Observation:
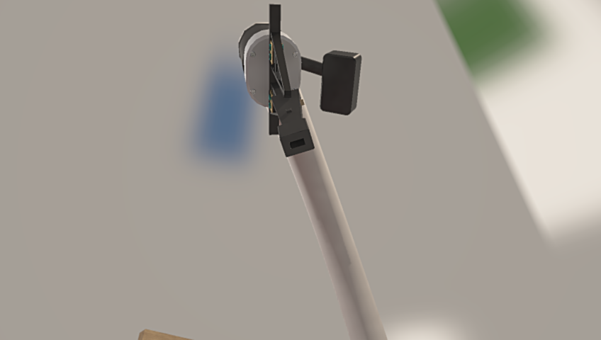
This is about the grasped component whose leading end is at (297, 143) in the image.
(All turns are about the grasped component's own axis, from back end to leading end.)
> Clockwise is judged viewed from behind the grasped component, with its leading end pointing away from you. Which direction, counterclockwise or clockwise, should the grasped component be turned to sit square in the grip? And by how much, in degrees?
Counterclockwise, 18°

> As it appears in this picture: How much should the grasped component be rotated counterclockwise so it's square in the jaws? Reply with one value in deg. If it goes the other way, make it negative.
-18

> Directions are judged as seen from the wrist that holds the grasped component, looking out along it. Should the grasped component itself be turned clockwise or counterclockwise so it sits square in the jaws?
Counterclockwise
